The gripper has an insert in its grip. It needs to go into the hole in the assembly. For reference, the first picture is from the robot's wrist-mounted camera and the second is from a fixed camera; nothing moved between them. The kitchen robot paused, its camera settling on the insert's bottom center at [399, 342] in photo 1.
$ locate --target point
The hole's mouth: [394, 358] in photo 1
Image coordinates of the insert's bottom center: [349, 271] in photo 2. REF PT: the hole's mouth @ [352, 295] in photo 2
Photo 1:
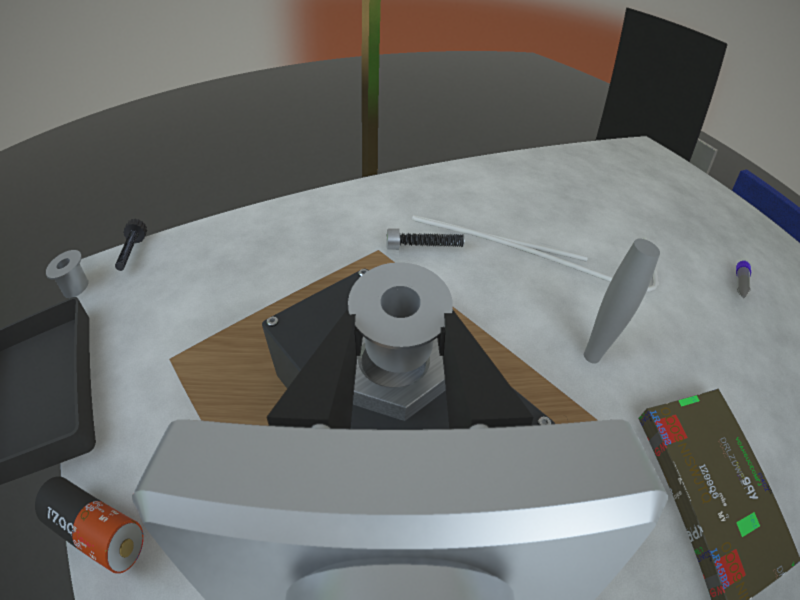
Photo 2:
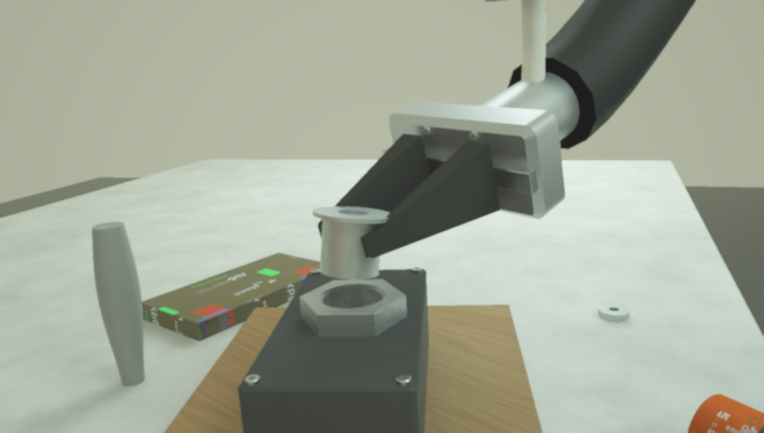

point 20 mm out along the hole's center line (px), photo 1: [395, 328]
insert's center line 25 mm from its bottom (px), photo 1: [400, 308]
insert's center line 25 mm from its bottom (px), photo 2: [352, 222]
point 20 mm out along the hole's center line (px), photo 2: [349, 257]
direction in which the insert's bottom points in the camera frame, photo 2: [-0.07, 0.99, 0.15]
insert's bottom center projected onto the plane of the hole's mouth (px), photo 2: [350, 294]
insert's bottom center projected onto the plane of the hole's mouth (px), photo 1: [398, 359]

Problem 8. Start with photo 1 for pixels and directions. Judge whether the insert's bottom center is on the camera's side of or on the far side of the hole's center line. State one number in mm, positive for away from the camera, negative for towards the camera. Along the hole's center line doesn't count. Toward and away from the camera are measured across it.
-1

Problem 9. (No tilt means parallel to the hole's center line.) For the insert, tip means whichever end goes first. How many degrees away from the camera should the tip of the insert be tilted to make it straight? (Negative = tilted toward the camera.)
-8.8°

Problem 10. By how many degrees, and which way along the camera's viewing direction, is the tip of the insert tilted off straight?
8.8° away from the camera

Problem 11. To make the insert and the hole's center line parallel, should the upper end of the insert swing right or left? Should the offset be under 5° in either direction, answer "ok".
ok

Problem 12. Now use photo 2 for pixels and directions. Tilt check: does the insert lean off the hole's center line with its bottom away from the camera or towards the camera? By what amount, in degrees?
towards, 4.9°

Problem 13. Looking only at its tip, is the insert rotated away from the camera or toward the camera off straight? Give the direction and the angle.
Toward the camera, 4.9°
